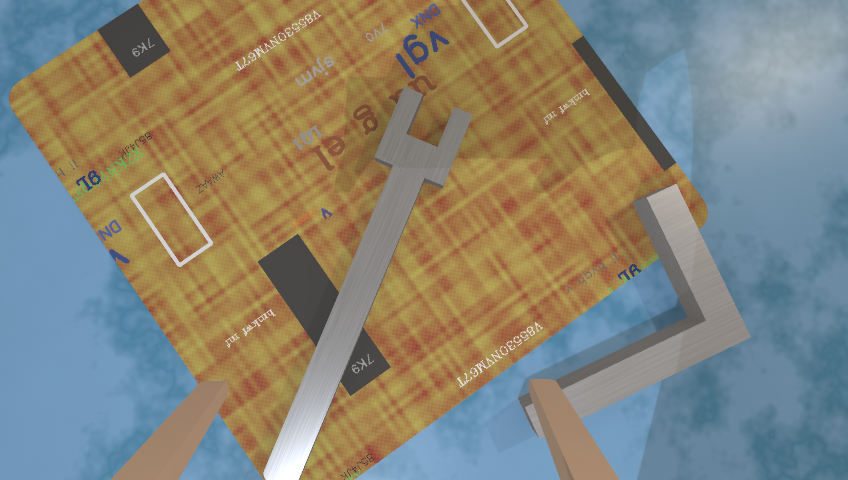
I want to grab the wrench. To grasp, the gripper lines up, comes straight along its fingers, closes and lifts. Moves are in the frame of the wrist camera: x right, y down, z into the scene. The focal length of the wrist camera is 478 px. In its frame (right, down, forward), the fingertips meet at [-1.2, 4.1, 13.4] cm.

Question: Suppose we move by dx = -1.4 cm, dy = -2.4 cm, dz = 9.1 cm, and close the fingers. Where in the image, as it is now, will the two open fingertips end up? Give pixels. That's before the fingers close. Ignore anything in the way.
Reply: [277, 275] and [456, 275]

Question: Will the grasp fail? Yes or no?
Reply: Yes
